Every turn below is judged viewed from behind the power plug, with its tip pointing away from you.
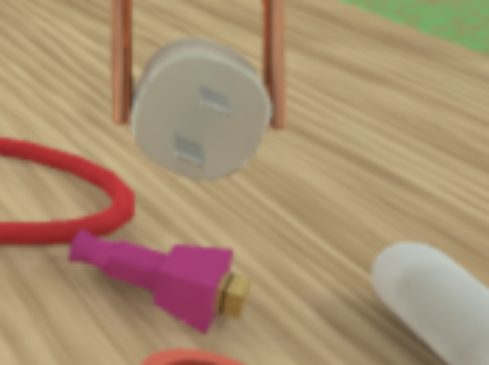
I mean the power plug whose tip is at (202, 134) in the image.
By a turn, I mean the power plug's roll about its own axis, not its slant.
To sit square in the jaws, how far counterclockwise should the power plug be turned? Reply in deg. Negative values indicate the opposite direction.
-25
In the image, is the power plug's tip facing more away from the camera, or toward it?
Toward
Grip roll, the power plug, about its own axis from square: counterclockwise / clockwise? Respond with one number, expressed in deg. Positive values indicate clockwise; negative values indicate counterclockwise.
-25
